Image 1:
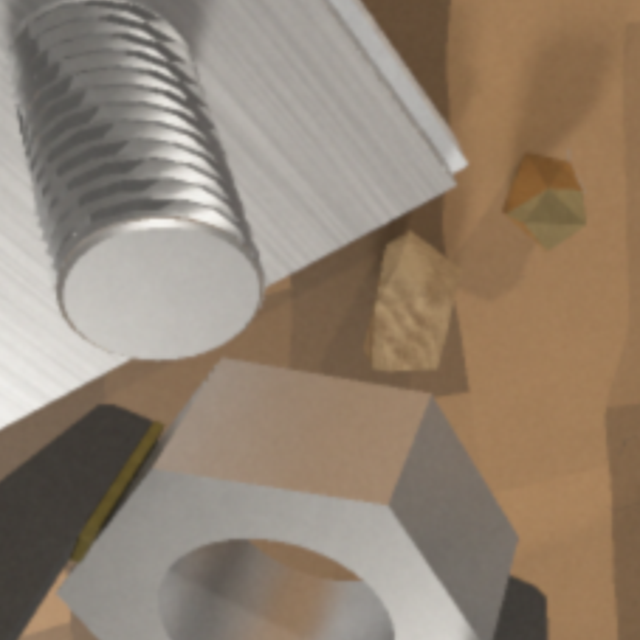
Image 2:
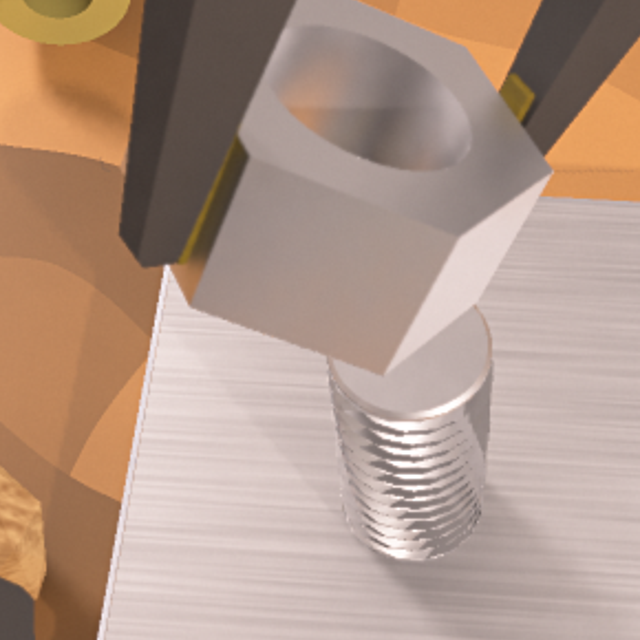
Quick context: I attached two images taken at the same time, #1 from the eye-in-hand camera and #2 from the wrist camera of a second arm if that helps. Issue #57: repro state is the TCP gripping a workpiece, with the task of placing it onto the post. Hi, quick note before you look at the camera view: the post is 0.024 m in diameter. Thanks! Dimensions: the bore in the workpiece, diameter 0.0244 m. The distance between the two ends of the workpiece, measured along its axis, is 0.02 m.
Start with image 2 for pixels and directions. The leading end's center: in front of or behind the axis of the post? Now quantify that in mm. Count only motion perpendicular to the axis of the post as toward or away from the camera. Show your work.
Image 2: leading end at [303, 239], post at [409, 344]
Image 1: leading end at [330, 506], post at [165, 296]
Let g be the gap along the axis, d the offset away from image 2's camera, and s the offset to the right in image 2
s ≈ -12.3 mm
In image 2 it looks 12.5 mm out along the axis: 0.54 g + 0.84 d + 0.05 s = 12.5
In image 1 it looks 11.4 mm across the axis (right is positive): -0.81 d - 0.58 s = 11.4
Solving: g = 32.5 mm, d = -5.3 mm
=> in front, 5.3 mm
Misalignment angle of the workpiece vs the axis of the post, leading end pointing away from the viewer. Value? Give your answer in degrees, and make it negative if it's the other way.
-15
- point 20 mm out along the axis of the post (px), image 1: [195, 410]
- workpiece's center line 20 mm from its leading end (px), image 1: [279, 621]
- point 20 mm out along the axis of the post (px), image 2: [407, 258]
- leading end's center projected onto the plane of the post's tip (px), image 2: [322, 383]
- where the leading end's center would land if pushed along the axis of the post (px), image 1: [271, 321]
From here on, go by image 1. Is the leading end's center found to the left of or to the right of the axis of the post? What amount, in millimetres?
right, 11.1 mm
